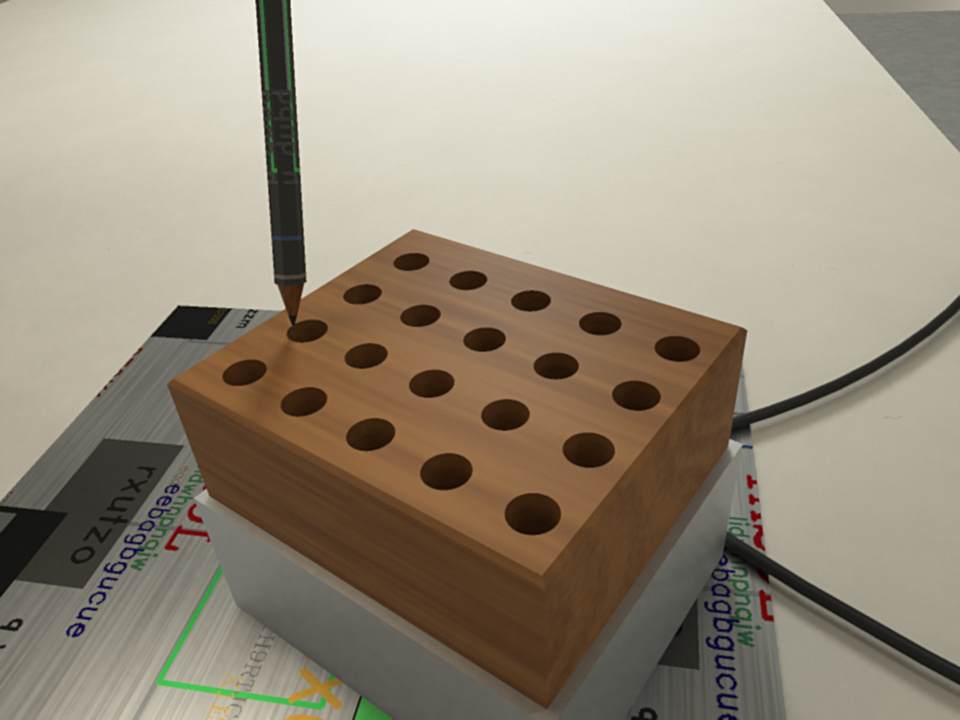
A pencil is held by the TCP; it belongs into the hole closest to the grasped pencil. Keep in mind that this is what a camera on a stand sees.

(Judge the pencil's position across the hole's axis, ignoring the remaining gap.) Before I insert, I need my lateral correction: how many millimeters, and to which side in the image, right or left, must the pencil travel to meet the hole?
3.3 mm, right
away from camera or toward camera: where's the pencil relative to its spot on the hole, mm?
away from camera, 1.6 mm
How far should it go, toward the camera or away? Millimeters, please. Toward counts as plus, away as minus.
+1.6 mm
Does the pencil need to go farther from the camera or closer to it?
Closer to the camera, by 1.6 mm.
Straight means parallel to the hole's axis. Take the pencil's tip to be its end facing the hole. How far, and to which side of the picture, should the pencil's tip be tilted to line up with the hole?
9° to the right
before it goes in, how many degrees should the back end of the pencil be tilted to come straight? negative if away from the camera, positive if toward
+19°
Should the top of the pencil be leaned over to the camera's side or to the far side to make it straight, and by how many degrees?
To the camera's side, 19 degrees.
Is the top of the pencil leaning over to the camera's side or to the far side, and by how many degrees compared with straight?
To the far side, 19 degrees.
